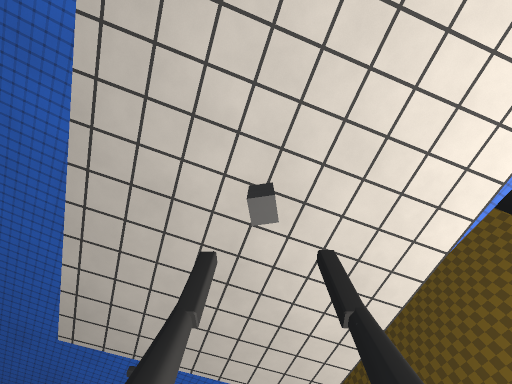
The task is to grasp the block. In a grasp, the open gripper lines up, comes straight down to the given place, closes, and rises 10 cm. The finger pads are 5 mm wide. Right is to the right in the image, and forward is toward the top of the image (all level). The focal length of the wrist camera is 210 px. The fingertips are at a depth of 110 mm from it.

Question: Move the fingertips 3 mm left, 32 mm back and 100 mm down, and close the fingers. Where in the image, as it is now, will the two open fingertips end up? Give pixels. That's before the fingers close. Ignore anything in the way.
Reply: (235, 221) and (286, 220)

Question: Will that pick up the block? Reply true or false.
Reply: false

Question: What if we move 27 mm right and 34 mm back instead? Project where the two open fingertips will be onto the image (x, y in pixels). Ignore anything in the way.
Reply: (266, 307) and (357, 307)

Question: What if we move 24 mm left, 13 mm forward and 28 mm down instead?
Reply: (186, 212) and (269, 211)

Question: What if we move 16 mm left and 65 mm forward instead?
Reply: (169, 129) and (293, 125)

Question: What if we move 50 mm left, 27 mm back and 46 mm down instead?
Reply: (166, 248) and (232, 247)
